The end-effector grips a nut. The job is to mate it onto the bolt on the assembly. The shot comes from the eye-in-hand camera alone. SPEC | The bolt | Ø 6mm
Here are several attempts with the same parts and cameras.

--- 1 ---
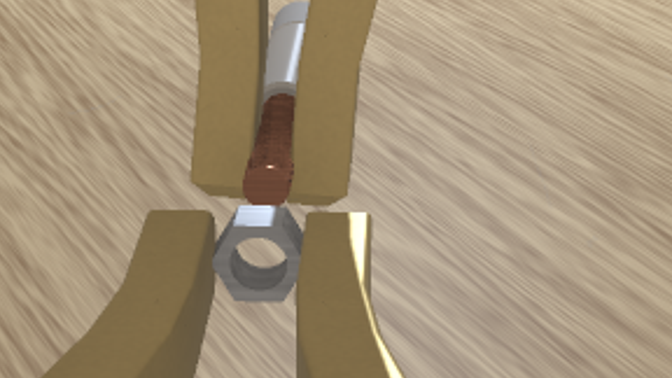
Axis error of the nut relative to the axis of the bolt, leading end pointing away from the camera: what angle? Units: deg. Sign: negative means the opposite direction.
-1
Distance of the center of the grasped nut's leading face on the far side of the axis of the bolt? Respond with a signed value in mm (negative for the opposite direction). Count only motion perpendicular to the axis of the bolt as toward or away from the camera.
3
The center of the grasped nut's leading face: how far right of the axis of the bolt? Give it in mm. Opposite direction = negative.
1
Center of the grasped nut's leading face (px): [263, 241]

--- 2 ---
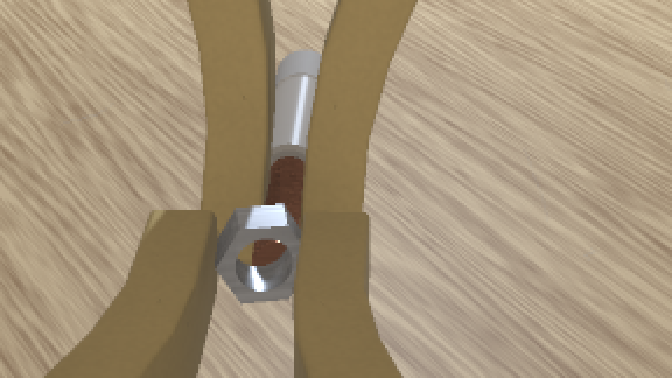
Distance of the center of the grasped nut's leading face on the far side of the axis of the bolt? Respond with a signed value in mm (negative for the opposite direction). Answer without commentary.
-4
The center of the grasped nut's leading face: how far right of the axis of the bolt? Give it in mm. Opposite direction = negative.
-2
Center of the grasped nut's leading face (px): [260, 241]

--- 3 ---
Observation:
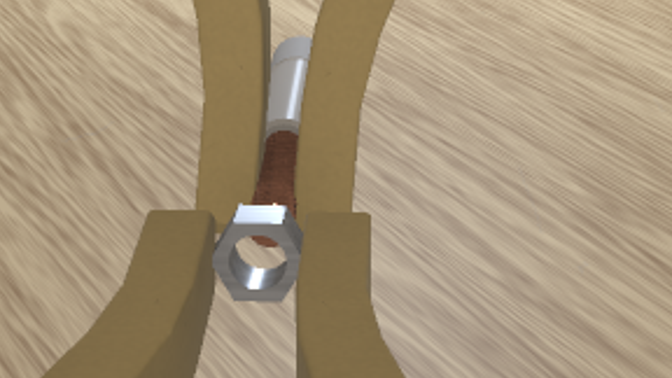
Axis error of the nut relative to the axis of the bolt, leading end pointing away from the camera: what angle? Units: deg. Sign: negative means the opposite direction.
2
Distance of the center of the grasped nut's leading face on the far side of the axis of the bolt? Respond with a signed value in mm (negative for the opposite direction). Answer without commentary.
-2
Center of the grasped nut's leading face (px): [263, 242]

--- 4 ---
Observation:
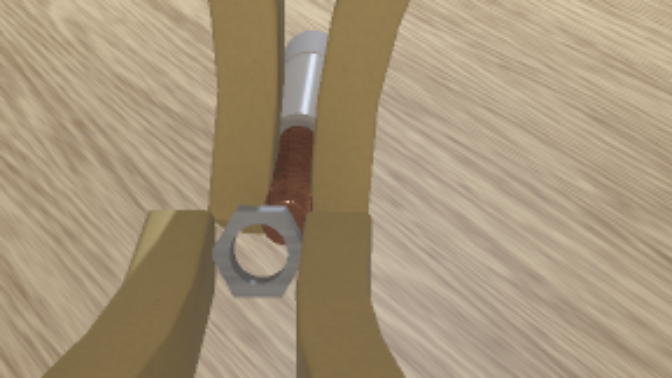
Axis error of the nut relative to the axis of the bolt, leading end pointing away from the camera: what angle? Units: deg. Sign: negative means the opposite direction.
20
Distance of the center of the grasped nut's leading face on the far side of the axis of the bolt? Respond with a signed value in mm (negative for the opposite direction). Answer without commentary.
1
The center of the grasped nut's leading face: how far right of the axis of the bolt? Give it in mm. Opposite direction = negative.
-2
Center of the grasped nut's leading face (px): [262, 247]

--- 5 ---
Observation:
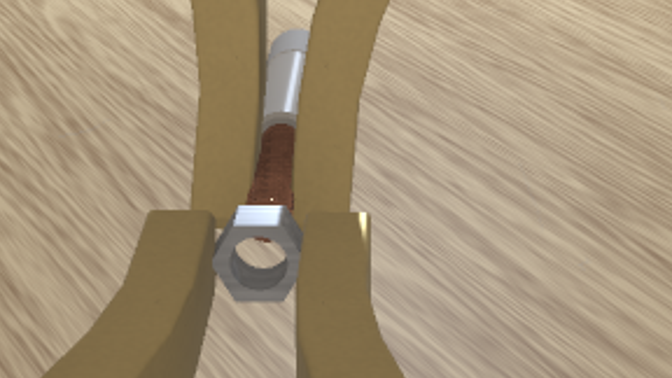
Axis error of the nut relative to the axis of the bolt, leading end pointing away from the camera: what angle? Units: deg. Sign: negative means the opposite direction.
0
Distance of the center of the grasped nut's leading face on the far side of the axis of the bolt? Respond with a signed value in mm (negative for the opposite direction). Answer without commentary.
0
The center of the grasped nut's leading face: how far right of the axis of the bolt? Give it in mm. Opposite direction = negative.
0
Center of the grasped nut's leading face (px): [262, 242]

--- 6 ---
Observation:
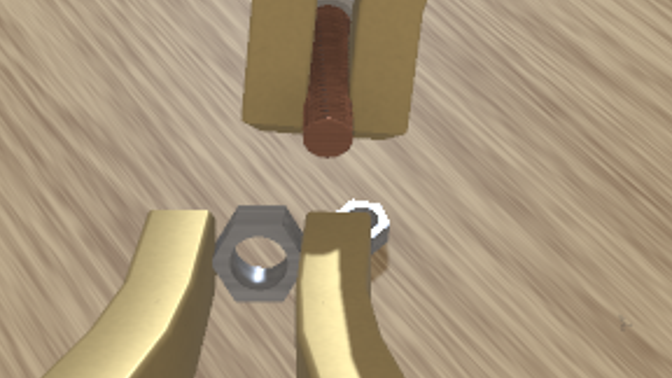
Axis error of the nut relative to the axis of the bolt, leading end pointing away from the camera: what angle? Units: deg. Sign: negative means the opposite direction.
16
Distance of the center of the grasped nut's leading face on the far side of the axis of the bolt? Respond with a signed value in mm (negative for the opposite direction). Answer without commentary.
14
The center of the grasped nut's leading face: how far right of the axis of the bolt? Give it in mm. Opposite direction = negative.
-7
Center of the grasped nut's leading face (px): [262, 242]

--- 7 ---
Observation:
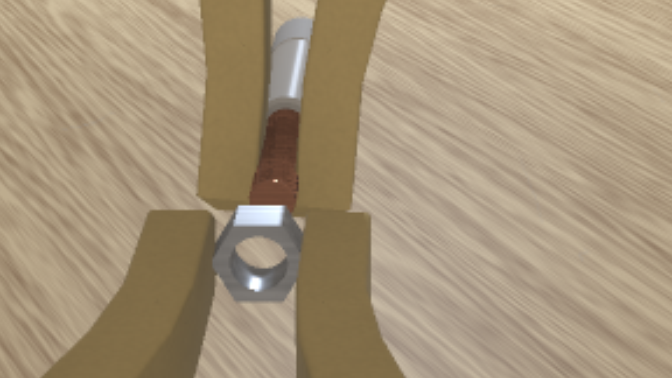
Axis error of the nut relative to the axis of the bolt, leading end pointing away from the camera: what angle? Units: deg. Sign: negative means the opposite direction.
0
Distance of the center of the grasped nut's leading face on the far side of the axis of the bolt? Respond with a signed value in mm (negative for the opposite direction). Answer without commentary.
0
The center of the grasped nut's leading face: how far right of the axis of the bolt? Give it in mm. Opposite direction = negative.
0
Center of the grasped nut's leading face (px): [262, 242]

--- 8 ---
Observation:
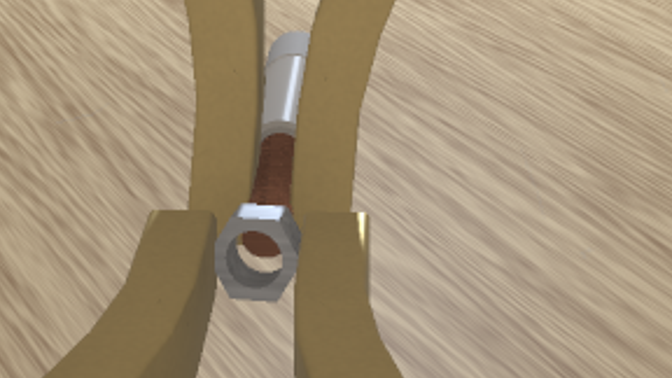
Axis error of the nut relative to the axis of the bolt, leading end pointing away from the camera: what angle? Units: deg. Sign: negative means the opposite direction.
8
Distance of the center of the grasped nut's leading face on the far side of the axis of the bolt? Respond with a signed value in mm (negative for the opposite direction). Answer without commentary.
0
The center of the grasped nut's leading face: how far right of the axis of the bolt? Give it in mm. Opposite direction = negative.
0
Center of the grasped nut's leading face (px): [264, 244]
